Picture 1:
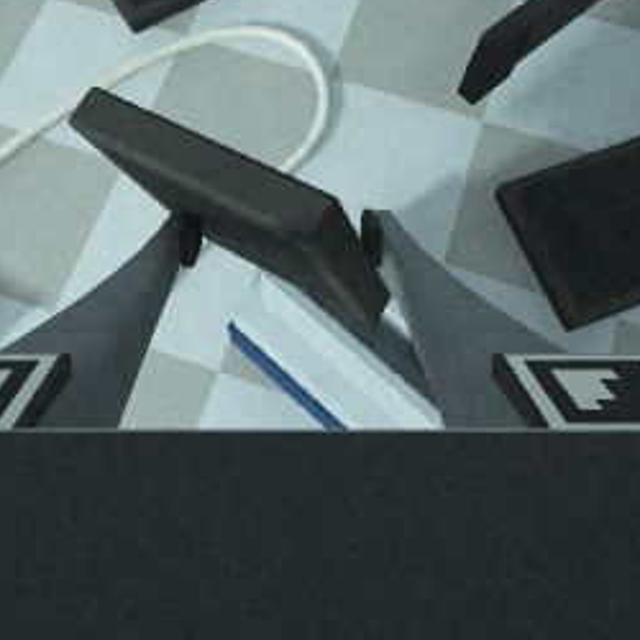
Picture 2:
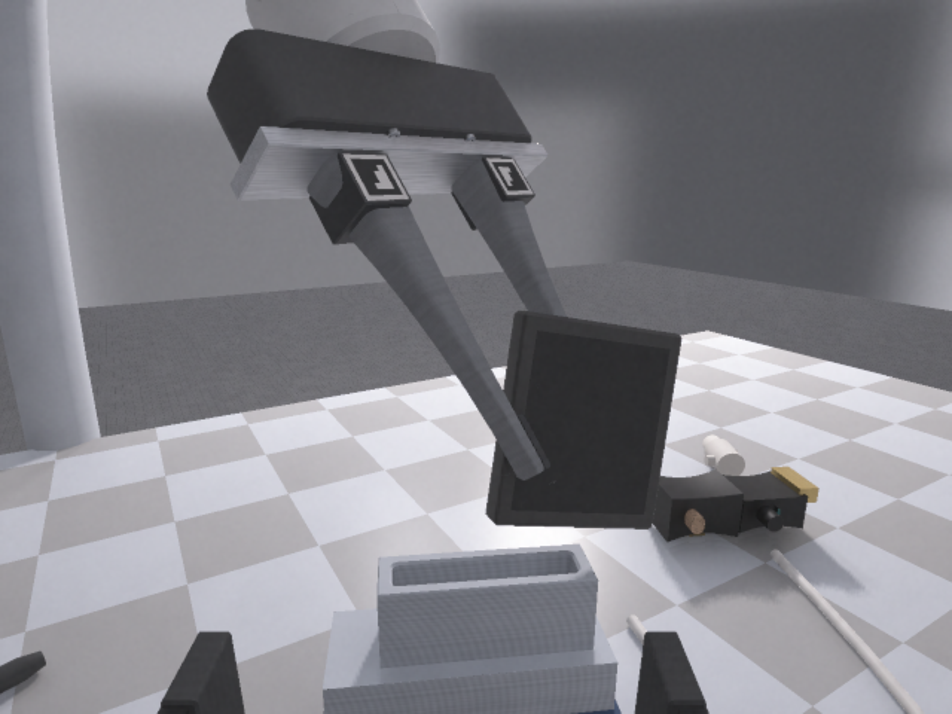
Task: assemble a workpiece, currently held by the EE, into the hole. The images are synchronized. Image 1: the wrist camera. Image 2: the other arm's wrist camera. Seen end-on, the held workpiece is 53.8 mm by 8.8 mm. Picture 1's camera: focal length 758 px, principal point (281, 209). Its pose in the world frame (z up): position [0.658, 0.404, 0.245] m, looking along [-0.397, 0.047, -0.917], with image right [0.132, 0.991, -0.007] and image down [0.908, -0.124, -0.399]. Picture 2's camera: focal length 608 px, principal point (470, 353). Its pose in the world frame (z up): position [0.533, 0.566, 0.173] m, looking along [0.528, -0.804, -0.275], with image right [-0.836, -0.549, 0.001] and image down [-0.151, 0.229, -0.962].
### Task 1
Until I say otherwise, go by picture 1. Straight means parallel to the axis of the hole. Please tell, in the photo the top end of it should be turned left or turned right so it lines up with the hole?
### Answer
right
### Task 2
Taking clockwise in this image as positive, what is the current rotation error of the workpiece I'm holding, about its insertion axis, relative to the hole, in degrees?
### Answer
-11°
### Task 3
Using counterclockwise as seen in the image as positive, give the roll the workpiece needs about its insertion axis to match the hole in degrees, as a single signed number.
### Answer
-11
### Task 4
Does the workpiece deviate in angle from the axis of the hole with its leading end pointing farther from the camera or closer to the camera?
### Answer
farther
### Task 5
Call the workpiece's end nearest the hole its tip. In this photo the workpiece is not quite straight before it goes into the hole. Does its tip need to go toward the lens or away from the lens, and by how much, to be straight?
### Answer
Toward the lens, 5°
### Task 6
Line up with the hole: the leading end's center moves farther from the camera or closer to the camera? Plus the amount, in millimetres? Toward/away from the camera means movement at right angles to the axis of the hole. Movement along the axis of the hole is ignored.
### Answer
closer, 10 mm
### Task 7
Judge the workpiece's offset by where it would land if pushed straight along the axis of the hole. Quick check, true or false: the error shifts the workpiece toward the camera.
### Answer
False
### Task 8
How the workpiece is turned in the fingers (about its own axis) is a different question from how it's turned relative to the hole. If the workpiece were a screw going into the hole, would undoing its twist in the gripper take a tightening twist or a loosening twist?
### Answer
It would take a loosening twist of 31 degrees.
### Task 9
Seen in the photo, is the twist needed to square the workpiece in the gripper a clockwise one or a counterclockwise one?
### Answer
It's a counterclockwise twist.
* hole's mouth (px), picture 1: (380, 331)
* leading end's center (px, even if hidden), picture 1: (286, 261)
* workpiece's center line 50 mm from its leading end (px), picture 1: (215, 183)
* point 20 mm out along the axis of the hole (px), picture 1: (390, 308)
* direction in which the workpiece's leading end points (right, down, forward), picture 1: [0.26, 0.35, 0.90]
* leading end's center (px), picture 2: (570, 523)
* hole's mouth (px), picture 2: (485, 567)
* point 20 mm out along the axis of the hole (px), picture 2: (485, 507)
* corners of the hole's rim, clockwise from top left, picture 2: (392, 563), (570, 551), (580, 571), (392, 585)
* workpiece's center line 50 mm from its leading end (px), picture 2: (595, 361)
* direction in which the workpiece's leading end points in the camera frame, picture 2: [-0.14, 0.99, 0.05]
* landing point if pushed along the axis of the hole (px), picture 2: (569, 552)
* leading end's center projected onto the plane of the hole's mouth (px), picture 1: (286, 275)
